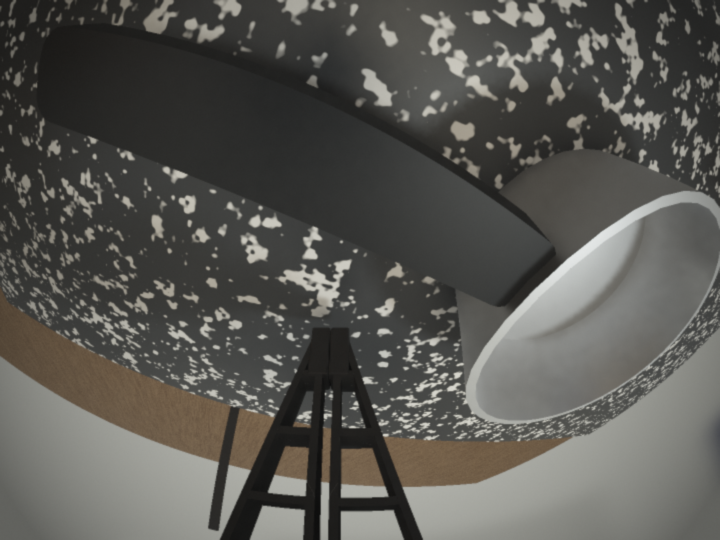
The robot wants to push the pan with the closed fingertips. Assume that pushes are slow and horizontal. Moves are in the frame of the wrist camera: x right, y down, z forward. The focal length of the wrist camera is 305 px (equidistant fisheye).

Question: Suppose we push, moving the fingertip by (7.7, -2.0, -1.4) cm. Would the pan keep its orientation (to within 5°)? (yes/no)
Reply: yes
